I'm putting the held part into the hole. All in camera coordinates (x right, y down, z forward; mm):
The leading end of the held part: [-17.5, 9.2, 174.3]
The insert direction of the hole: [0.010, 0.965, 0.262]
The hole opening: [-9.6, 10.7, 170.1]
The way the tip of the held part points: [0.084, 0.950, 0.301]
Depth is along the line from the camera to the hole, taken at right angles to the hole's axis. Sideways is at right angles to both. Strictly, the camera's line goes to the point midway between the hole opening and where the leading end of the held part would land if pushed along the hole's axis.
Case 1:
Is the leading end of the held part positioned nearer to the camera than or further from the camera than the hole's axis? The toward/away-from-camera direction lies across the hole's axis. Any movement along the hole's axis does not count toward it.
Further
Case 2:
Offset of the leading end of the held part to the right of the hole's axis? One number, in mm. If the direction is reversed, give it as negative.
-7.4
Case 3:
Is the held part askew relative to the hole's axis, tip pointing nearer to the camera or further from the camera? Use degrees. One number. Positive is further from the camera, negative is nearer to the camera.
2
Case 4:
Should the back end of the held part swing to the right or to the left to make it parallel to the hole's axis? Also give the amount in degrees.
4 degrees right
